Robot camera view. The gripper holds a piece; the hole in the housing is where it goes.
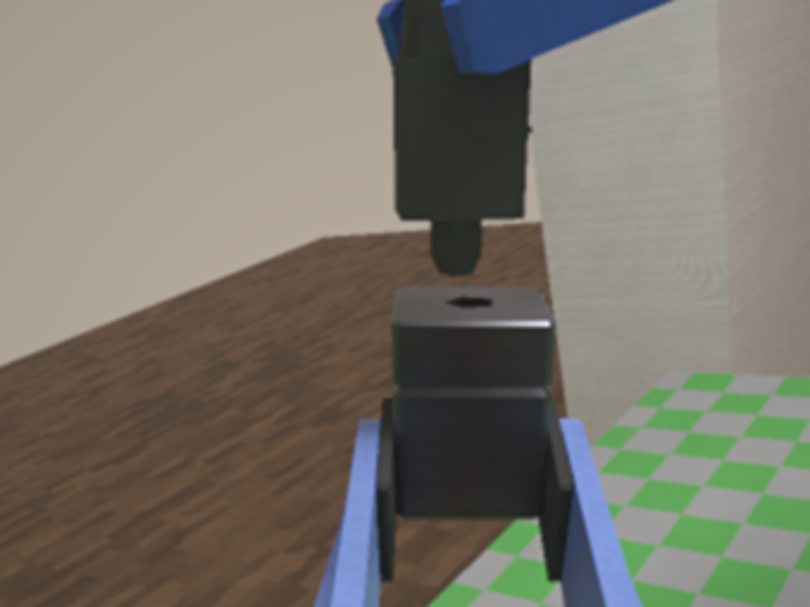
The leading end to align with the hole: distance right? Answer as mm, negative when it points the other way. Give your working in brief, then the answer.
Leading end at (456, 273), hole at (470, 302)
Gap along the axis ≈ 4.1 mm
Pushed straight in, it lands at (456, 310)
Its miss has a component of 14.4 px left
Scale that way ≈ 8.99 px/mm
Offset = 14.4 / 8.99 = 1.6 mm
Final answer: +1.6
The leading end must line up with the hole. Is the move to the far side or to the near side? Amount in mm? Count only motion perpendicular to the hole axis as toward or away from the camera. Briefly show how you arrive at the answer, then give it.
Leading end at (456, 273), hole at (470, 302)
Gap along the axis ≈ 4.1 mm
Pushed straight in, it lands at (456, 310)
Its miss has a component of 8.5 px to the near side
Scale that way ≈ 2.18 px/mm
Offset = 8.5 / 2.18 = 3.9 mm
Final answer: Far side, 3.9 mm
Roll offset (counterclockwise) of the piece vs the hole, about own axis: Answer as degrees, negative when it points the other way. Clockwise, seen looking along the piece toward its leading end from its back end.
+7
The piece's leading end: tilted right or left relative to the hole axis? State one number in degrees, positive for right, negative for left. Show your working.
Leading end at (456, 273)
10 mm back along its center line: (457, 174)
If it were straight, that would be at (457, 174)
The difference has a component of 0.0 px left
At about 9.79 px/mm, that's 0.0 / 9.79 = 0.0 mm
Its back end leans asin(0.0 / 10) = 0° that way
Final answer: 0
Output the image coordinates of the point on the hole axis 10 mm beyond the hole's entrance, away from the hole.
(472, 210)
